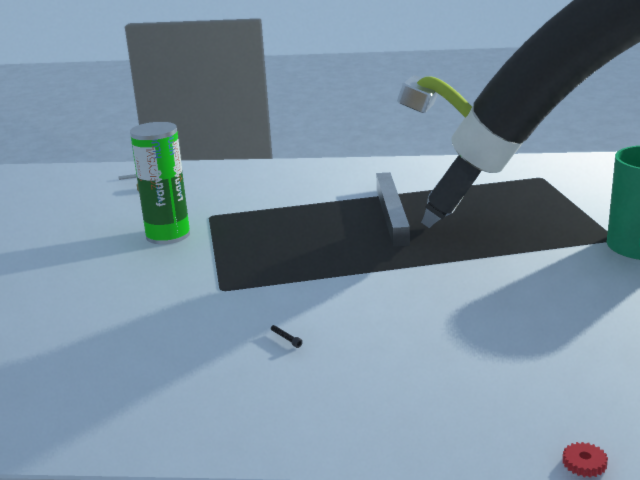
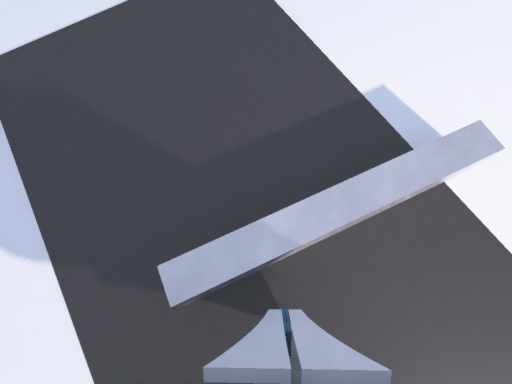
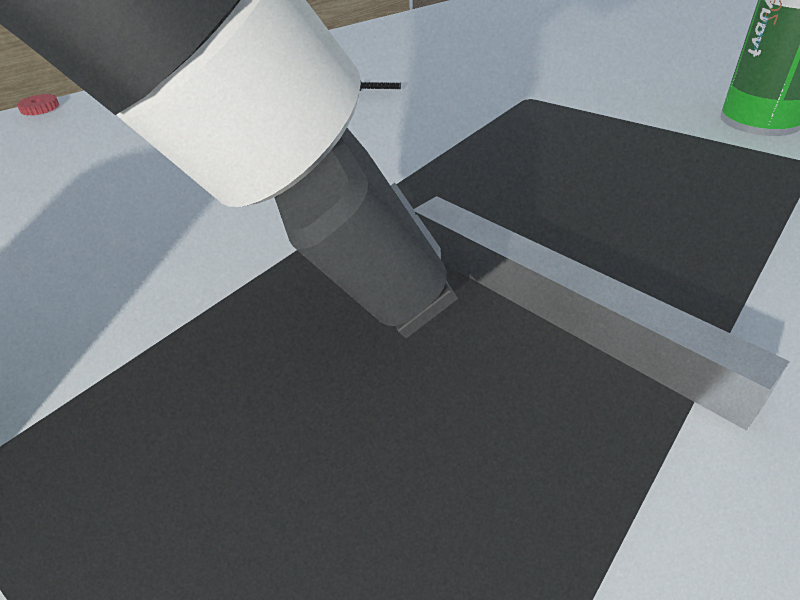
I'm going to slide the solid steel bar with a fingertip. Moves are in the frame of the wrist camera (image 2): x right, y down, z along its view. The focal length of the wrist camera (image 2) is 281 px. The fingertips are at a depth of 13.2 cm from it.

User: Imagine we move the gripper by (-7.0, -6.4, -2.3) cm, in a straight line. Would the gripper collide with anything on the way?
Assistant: Yes

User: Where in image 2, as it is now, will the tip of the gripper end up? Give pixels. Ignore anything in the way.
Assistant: (110, 180)

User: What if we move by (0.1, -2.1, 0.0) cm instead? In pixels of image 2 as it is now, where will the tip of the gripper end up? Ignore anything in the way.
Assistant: (287, 275)
